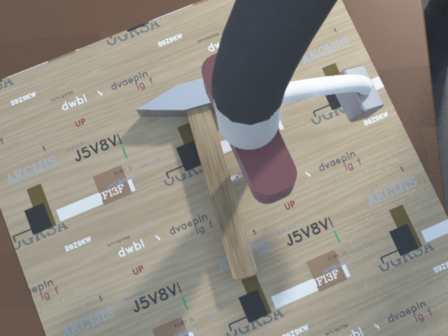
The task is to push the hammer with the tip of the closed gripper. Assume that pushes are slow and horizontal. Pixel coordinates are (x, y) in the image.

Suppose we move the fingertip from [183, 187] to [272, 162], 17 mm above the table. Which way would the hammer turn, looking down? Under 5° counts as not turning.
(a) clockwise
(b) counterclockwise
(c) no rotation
b
